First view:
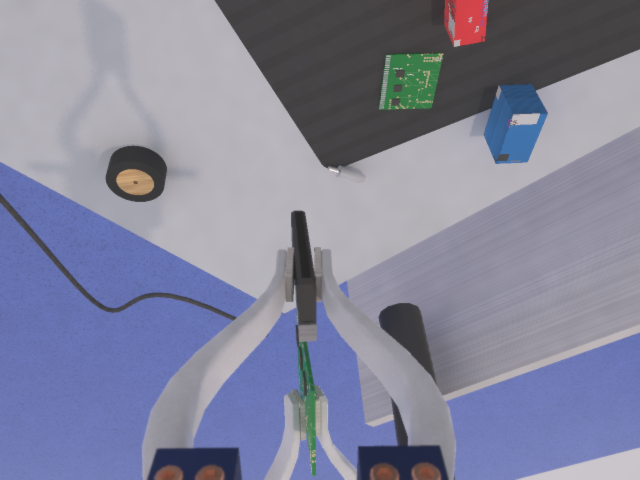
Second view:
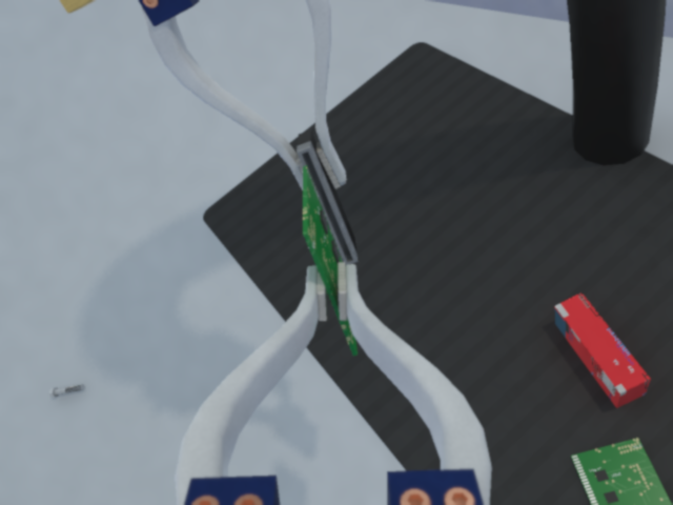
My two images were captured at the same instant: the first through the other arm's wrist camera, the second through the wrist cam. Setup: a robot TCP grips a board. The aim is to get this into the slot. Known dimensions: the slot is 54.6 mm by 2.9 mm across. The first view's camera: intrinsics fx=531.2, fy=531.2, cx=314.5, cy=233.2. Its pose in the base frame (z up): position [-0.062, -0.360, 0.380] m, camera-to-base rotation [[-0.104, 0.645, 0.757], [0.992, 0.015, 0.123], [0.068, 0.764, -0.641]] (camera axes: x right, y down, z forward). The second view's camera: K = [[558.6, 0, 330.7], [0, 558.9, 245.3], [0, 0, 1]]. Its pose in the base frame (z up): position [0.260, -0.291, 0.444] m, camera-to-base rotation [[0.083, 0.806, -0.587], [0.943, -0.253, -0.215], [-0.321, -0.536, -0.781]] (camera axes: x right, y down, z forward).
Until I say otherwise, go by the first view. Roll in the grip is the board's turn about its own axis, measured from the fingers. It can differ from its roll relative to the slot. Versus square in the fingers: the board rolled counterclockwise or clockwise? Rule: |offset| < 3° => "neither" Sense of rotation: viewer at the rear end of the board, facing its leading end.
Counterclockwise

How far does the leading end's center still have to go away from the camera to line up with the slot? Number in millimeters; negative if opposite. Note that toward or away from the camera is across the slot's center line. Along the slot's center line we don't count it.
2.9

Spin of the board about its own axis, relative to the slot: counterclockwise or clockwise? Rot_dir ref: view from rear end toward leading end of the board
Clockwise

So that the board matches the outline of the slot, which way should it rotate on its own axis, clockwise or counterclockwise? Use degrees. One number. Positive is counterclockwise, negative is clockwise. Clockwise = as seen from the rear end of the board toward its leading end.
3

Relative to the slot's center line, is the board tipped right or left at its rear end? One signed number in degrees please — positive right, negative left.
0

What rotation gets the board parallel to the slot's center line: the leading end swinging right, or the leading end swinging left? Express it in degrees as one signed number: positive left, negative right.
0

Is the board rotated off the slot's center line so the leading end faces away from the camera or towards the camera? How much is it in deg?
4° towards
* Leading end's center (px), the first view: [304, 340]
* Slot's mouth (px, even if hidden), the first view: [303, 295]
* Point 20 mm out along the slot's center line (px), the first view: [304, 338]
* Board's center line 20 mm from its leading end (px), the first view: [305, 377]
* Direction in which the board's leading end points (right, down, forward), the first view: [-0.01, -0.87, -0.50]
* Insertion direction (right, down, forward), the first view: [-0.01, -0.90, -0.43]
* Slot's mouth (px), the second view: [328, 209]
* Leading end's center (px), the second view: [327, 224]
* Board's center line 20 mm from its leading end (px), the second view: [329, 253]
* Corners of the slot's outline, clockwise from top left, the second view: [301, 153], [308, 151], [353, 260], [347, 262]
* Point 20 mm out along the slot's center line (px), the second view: [329, 232]
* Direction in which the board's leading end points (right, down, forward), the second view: [-0.04, -0.55, 0.83]
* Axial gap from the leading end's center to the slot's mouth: 18.8 mm
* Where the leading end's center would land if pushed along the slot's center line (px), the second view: [326, 204]
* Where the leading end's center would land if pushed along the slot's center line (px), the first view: [303, 300]
